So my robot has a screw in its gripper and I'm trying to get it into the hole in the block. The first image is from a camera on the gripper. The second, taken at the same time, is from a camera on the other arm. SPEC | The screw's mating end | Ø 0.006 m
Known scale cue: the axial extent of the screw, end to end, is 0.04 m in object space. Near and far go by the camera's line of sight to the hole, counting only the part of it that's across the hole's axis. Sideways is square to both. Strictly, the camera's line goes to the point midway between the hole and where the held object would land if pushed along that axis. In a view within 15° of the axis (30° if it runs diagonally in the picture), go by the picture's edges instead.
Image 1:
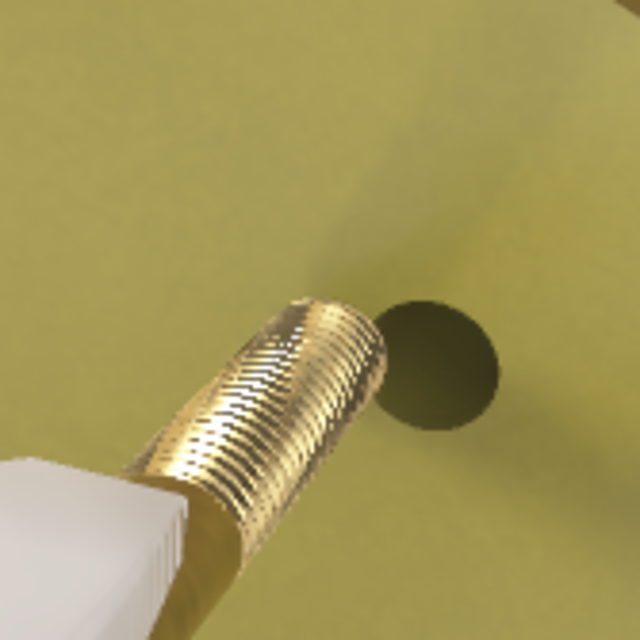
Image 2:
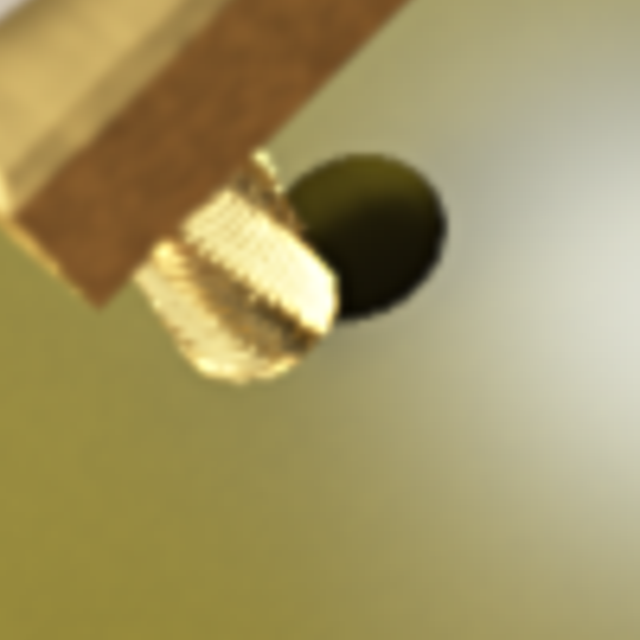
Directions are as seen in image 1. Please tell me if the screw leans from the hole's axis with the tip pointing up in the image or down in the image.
Up
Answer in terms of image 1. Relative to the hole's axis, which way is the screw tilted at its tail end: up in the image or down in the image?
Down
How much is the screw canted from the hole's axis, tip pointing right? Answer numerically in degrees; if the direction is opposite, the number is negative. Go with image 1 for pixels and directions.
-1.4
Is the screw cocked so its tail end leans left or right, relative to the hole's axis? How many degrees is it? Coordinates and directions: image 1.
Right, 1.4 degrees
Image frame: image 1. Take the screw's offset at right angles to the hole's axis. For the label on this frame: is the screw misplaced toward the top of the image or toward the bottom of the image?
Top
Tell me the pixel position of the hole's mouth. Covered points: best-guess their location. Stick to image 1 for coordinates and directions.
(429, 366)
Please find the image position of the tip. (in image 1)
(328, 351)
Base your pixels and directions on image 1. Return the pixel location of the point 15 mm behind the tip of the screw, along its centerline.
(217, 480)
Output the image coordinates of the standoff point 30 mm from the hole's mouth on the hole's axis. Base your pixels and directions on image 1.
(178, 626)
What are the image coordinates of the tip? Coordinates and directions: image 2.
(252, 308)
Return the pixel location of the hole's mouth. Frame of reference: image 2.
(354, 237)
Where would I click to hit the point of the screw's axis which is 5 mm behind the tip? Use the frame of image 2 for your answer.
(219, 251)
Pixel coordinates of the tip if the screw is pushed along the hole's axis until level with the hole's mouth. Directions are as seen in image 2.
(264, 323)
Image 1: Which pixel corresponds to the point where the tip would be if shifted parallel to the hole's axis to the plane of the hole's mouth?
(337, 343)
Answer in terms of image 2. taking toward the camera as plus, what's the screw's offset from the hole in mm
+0.9 mm
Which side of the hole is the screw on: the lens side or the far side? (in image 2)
the lens side
